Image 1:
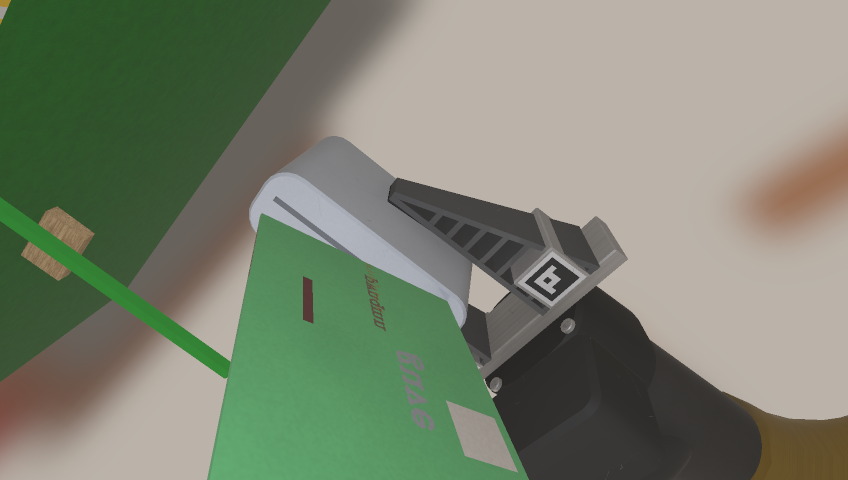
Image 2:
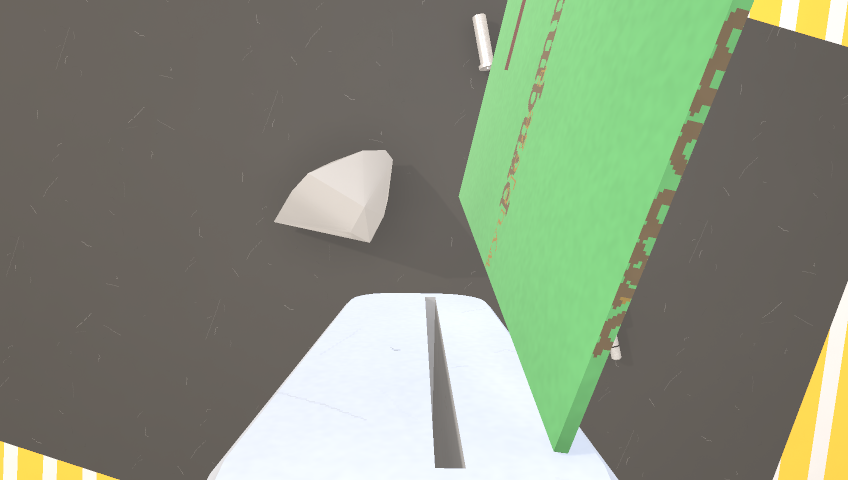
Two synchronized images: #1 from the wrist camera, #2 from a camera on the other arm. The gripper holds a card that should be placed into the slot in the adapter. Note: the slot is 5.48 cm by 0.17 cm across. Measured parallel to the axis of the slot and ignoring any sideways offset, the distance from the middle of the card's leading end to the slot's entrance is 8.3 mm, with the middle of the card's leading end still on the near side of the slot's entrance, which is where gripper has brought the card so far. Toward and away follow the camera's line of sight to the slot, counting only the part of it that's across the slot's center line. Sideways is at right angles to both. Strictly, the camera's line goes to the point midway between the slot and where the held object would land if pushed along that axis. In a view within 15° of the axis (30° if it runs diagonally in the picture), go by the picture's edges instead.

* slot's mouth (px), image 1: [357, 260]
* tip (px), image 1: [362, 262]
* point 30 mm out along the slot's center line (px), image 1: [321, 324]
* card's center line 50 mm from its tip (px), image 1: [393, 411]
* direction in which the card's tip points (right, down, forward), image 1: [-0.21, -0.45, 0.87]
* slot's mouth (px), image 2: [435, 339]
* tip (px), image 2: [487, 266]
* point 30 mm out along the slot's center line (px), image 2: [440, 66]
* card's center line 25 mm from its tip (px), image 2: [556, 25]
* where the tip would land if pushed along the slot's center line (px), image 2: [485, 340]
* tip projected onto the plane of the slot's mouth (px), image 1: [370, 247]

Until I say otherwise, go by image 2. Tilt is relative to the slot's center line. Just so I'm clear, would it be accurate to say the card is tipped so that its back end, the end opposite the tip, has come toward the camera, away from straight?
Yes

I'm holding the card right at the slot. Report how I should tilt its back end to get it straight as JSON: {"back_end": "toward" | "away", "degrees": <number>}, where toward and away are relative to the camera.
{"back_end": "away", "degrees": 16}

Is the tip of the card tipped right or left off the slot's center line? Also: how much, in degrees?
left, 12°

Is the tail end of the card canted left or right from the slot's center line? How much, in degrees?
right, 12°

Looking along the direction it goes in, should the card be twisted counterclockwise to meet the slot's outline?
No.

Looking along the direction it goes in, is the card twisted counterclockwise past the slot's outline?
Yes.

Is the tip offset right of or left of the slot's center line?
right

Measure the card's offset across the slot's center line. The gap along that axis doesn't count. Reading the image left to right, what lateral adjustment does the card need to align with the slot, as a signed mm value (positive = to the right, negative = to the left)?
-6 mm
